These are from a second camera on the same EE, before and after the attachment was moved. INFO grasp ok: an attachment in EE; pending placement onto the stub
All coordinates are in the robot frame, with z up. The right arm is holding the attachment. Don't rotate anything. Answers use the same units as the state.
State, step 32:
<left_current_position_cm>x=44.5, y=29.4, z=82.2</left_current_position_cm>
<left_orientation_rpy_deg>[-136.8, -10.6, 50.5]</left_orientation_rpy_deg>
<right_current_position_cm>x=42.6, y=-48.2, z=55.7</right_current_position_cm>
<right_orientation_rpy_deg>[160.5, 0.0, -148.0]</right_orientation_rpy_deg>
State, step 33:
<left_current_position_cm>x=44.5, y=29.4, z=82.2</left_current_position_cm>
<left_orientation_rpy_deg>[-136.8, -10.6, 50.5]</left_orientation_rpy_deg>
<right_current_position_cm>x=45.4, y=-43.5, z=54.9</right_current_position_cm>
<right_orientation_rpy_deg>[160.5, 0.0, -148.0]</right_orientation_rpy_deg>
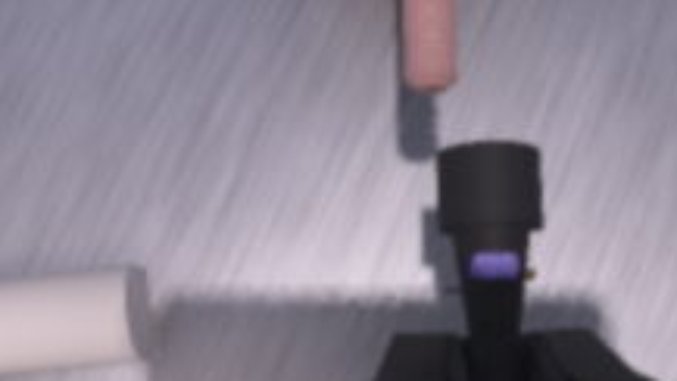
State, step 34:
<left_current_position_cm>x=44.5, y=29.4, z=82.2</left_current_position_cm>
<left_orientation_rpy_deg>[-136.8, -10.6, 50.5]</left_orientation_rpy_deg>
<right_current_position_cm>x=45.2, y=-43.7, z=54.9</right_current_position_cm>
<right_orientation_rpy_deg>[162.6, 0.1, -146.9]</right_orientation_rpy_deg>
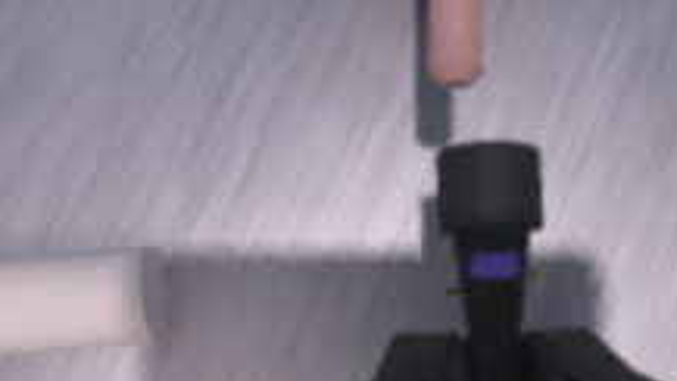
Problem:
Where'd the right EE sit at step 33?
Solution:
x=45.4, y=-43.5, z=54.9
